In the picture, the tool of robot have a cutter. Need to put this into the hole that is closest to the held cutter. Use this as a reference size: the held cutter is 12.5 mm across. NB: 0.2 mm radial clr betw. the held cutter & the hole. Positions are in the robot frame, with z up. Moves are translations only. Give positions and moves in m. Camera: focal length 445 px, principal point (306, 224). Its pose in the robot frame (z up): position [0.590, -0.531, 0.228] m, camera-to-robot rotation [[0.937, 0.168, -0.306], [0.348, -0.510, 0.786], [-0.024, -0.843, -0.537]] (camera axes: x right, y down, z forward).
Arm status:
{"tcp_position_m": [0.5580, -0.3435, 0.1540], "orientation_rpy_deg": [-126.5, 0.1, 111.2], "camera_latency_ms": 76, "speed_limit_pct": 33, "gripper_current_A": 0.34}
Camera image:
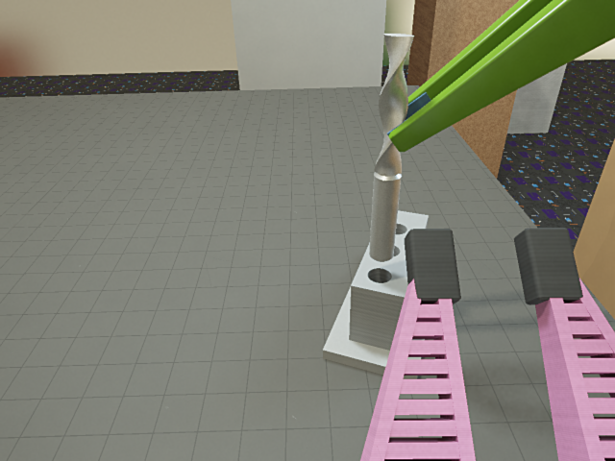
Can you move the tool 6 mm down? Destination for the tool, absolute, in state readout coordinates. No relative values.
[0.5580, -0.3435, 0.1480]
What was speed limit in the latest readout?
33%
